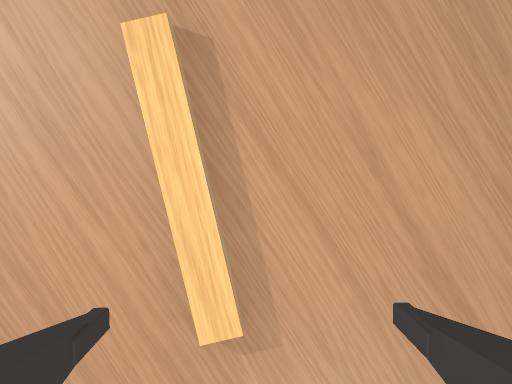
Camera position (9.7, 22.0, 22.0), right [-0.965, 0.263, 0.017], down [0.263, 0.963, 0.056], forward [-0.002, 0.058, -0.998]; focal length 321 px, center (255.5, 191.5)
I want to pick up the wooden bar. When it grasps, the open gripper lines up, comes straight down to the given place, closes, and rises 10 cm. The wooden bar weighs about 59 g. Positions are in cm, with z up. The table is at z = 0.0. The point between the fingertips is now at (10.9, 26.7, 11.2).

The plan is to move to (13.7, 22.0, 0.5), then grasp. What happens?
It's held firmly, and lifts cleanly.

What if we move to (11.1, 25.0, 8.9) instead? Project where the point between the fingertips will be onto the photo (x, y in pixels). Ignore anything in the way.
(237, 252)

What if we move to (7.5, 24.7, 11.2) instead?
(332, 236)

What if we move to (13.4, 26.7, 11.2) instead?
(181, 334)

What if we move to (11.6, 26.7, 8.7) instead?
(234, 294)
